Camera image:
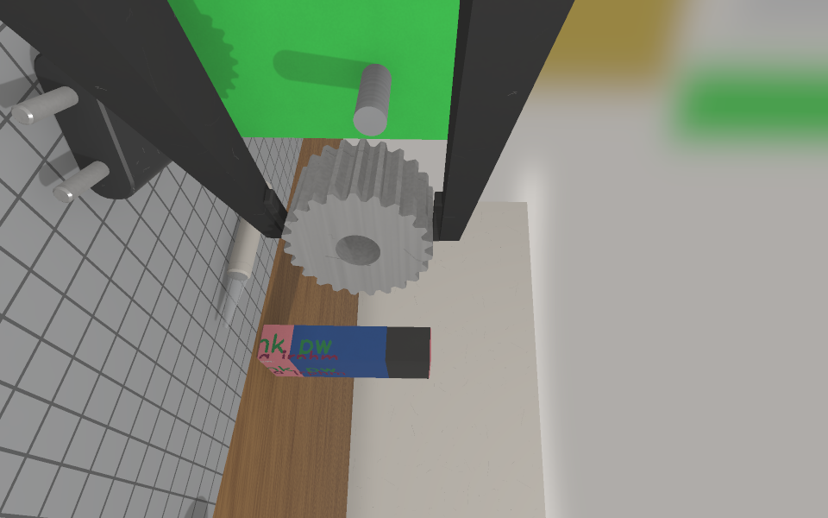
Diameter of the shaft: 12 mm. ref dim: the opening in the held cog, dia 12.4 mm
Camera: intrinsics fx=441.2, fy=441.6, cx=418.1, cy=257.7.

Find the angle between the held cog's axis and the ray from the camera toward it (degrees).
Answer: 42°
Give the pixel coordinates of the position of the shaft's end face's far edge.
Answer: (368, 135)
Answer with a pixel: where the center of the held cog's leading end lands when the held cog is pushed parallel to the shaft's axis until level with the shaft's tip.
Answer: (375, 128)
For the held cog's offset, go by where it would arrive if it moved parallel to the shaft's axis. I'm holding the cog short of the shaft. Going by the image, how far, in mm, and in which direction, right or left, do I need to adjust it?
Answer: 2 mm, left
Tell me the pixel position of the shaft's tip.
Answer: (370, 121)
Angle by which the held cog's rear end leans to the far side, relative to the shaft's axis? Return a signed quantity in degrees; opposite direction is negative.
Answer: -1
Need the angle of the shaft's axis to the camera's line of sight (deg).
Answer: 34°
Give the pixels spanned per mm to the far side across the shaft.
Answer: 2.4
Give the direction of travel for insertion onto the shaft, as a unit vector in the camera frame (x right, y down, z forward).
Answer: [0.02, -0.77, 0.64]
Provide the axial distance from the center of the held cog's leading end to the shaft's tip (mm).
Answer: 36 mm
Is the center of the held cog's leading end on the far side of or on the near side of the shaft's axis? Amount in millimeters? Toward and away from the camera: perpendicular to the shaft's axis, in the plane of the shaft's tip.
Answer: far side, 2 mm
